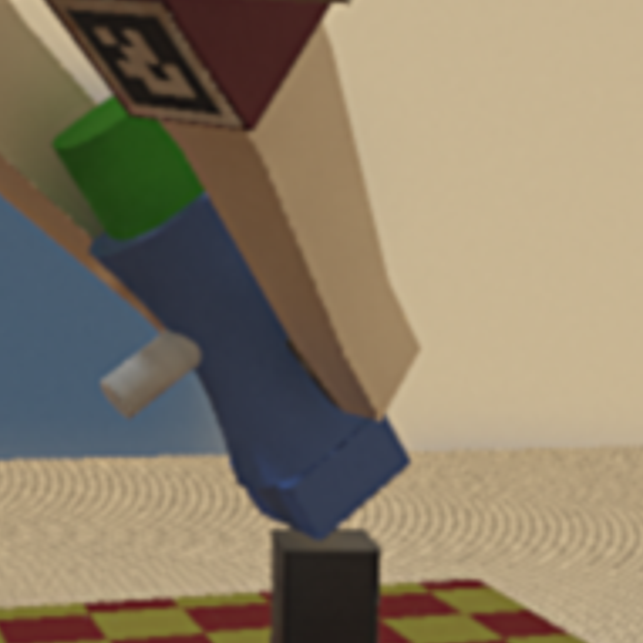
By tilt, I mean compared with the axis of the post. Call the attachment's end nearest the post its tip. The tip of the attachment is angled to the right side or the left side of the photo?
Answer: It is angled to the right side.

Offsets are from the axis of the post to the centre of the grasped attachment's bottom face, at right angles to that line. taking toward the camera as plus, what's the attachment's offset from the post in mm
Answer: -5 mm

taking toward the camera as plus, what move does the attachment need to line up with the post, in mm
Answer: +5 mm

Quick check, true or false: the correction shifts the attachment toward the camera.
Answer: True

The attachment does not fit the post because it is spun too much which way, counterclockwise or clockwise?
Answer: counterclockwise

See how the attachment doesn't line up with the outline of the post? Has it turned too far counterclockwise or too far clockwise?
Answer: counterclockwise

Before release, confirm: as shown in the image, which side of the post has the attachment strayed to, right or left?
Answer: Right

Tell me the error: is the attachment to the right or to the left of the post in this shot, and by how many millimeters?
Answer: To the right, 1 millimeter

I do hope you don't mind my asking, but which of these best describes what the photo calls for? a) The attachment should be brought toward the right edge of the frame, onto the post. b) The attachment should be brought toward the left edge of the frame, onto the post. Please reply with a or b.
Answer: b

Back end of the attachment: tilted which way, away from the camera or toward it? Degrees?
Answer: Toward the camera, 21°

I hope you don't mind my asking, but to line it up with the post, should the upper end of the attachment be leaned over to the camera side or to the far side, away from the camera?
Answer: Far side

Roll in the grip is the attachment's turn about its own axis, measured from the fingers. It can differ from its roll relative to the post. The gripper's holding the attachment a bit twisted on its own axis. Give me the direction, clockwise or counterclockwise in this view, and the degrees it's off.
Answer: Clockwise, 15°

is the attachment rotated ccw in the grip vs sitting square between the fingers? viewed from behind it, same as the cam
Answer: no
